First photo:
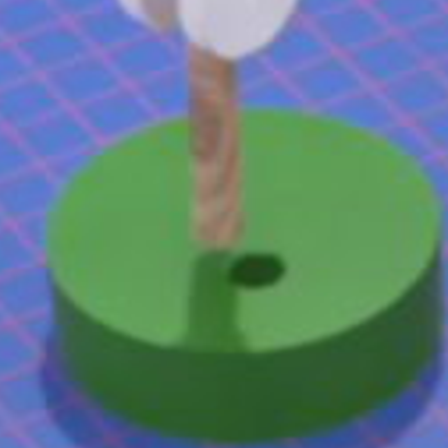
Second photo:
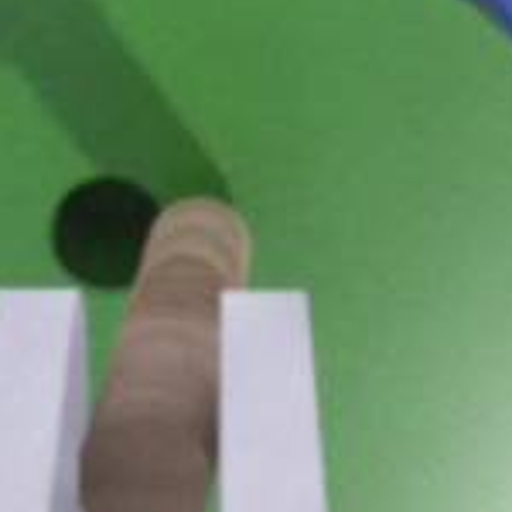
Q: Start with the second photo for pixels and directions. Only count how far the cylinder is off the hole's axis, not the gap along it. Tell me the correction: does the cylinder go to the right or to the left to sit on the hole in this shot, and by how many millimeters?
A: To the left, 6.9 millimeters
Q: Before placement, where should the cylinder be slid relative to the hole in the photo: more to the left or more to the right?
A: It should be slid more to the left.
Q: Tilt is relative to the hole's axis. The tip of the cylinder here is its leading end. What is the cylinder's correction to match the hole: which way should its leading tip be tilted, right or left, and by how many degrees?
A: Left, 2.5 degrees
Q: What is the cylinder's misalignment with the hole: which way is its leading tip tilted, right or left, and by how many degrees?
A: Right, 2.5 degrees
